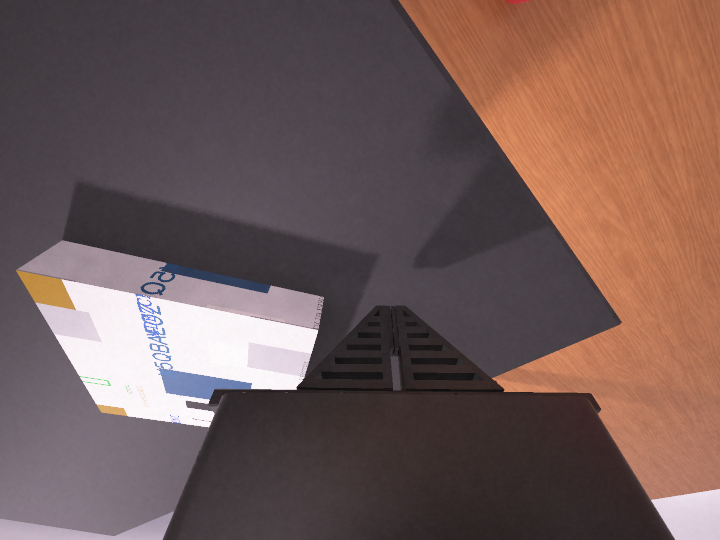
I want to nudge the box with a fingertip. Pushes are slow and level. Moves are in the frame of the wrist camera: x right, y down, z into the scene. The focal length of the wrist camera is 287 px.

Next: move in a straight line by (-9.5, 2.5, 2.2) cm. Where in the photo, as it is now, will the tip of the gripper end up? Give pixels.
(209, 349)

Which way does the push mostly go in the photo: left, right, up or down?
left

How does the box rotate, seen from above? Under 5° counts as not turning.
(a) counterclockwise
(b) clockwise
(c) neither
a
